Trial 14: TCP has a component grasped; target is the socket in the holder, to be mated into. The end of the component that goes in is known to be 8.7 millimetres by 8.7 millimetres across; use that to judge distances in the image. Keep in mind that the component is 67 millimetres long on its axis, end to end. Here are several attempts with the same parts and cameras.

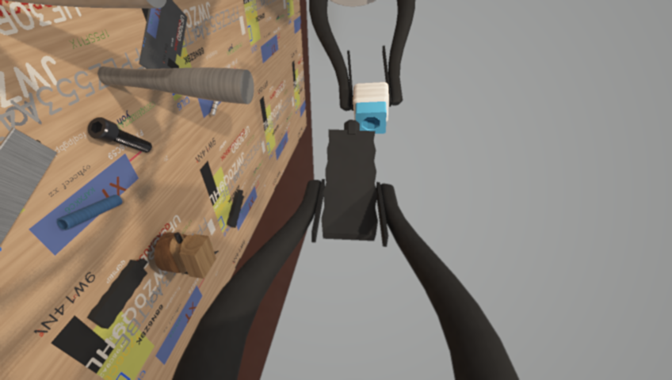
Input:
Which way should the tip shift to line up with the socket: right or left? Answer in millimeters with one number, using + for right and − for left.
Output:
10.8
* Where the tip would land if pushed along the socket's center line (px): (352, 121)
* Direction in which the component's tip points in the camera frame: [0.05, -0.85, 0.52]

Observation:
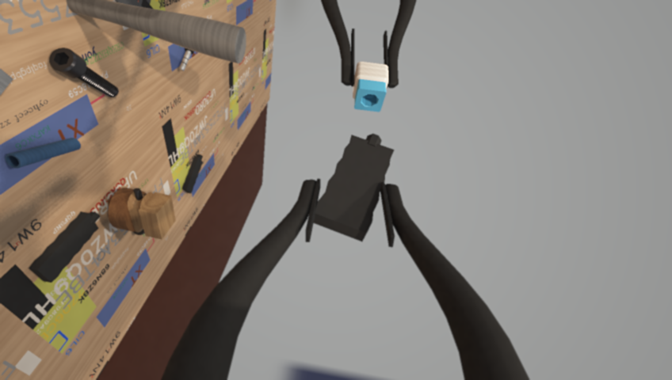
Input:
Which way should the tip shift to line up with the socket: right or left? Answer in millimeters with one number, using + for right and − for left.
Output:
-2.7
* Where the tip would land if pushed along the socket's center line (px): (374, 104)
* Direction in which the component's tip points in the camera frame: [0.31, -0.67, 0.67]

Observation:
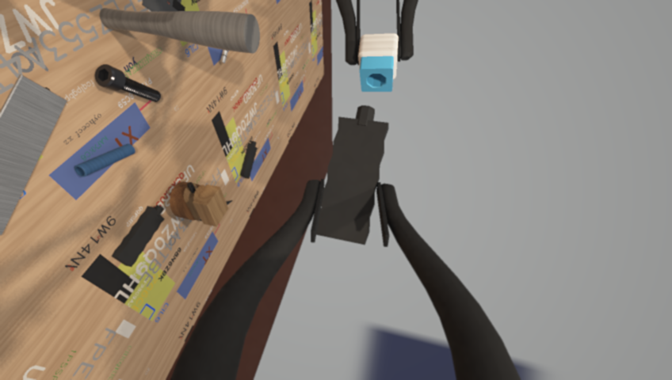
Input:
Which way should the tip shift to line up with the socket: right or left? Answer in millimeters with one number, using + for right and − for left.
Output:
3.7
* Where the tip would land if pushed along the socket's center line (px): (369, 80)
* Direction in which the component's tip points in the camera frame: [0.20, -0.97, 0.15]

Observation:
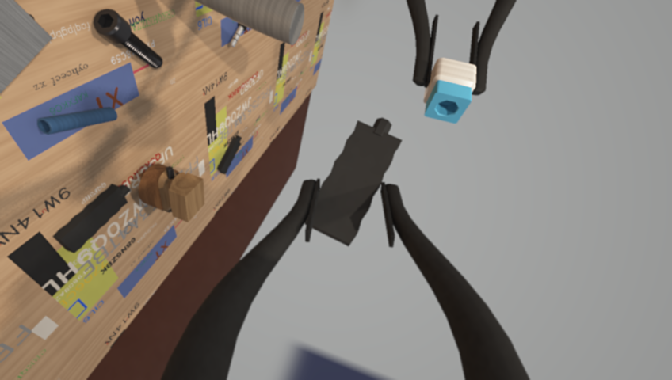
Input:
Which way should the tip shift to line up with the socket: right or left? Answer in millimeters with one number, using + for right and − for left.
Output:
29.7
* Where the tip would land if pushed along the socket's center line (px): (385, 116)
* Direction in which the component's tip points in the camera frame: [0.45, -0.83, 0.33]

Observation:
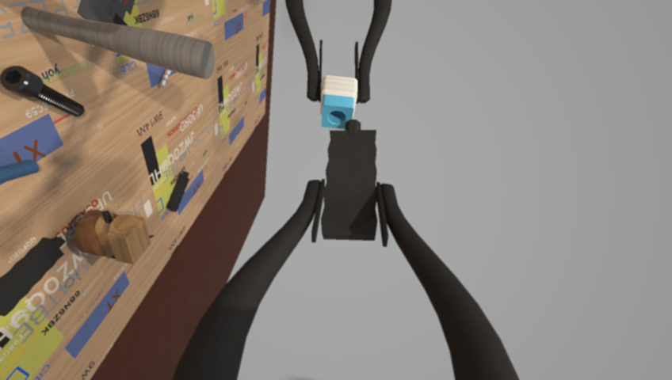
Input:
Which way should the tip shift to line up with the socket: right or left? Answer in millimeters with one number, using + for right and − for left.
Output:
-9.4
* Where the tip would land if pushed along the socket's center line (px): (353, 121)
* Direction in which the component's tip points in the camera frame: [0.06, -0.85, 0.52]

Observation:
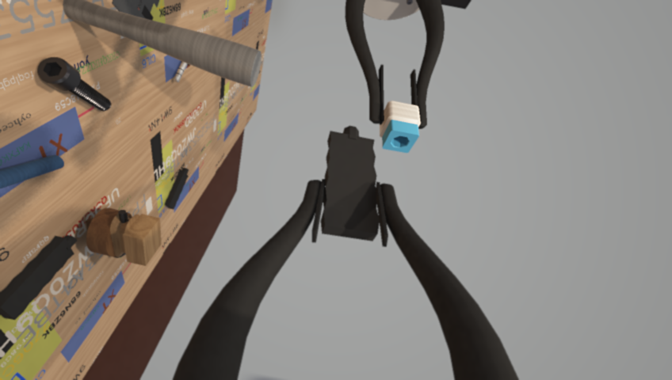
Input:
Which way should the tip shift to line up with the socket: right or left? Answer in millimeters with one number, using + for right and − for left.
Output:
28.4
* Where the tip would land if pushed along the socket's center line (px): (350, 130)
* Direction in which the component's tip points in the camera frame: [0.04, -0.78, 0.62]

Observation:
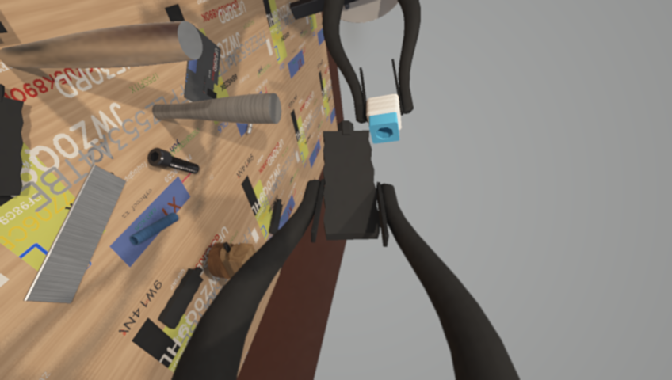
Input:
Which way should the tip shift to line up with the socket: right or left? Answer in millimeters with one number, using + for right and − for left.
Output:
23.0
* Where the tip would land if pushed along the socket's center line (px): (346, 114)
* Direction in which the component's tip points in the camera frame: [-0.03, -0.84, 0.54]

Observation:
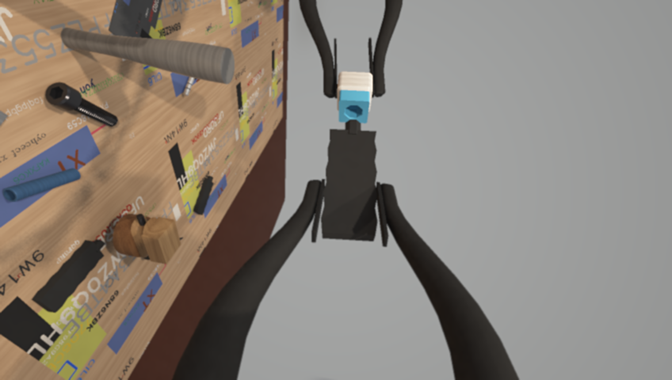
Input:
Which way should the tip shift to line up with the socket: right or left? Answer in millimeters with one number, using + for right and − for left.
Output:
0.0
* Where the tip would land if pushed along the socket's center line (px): (353, 112)
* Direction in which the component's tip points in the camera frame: [0.06, -0.85, 0.52]
